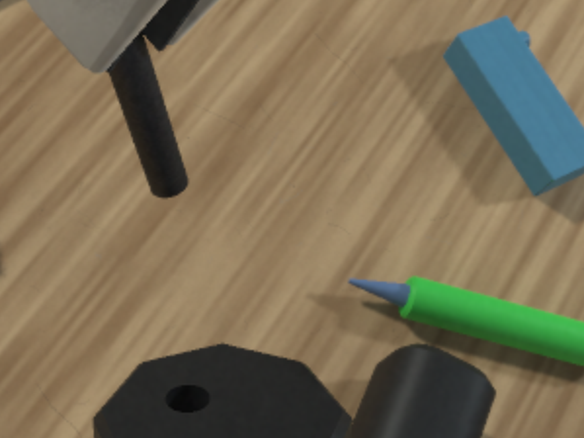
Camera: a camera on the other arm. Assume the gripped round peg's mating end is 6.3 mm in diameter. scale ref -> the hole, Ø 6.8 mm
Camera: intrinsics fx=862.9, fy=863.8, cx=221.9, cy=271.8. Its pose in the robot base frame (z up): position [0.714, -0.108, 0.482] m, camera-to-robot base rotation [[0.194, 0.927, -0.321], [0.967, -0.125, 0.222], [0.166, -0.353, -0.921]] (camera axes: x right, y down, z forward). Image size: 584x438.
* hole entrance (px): (187,398)
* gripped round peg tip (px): (169,184)
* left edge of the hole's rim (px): (165,399)
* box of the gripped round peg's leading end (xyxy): [150, 171, 188, 198]
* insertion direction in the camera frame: [0.00, 0.87, 0.49]
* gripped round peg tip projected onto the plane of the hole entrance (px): (173,319)

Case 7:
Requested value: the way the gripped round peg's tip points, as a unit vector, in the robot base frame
[0.42, 0.27, -0.86]

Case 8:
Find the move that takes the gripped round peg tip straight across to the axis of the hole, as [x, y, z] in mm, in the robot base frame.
[16.9, -2.6, 14.5]

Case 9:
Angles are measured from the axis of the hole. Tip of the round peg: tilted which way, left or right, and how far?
13° to the right

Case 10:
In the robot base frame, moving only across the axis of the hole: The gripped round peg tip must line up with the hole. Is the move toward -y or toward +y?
-y

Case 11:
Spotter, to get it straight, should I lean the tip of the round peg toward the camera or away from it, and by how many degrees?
Toward the camera, 17°

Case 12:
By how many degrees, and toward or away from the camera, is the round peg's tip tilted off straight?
17 degrees, away from the camera.

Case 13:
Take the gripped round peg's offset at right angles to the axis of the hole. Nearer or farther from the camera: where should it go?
nearer

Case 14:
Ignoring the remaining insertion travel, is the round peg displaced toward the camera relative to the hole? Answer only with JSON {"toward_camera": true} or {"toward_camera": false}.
{"toward_camera": false}
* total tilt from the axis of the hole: 21°
